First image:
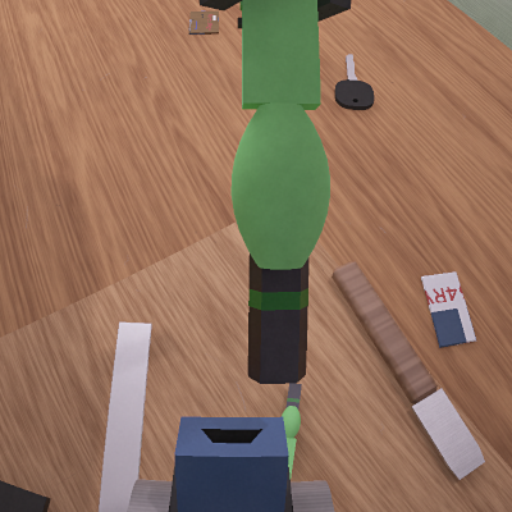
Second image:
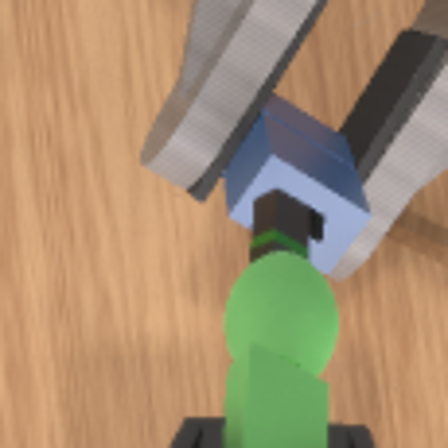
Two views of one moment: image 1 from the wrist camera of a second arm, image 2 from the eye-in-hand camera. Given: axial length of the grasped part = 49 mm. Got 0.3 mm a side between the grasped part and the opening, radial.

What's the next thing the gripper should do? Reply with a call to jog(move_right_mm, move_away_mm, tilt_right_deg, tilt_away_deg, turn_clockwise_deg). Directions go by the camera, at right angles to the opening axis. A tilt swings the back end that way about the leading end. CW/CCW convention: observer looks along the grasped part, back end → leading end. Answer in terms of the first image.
jog(-4.5, 2.7, 0, -11, 1)
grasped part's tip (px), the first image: (277, 380)
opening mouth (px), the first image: (231, 436)
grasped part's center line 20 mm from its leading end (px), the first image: (280, 174)
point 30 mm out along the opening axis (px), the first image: (233, 160)
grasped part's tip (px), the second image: (287, 204)
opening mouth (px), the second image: (300, 216)
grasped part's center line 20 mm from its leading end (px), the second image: (280, 329)
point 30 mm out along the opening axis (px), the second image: (333, 355)
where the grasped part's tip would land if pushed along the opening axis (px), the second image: (279, 169)
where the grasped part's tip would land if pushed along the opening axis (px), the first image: (274, 451)
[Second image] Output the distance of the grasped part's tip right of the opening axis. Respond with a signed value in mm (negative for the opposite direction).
-1
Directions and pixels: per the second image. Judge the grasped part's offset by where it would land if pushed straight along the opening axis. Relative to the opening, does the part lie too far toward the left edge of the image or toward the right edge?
It lies too far toward the left edge.
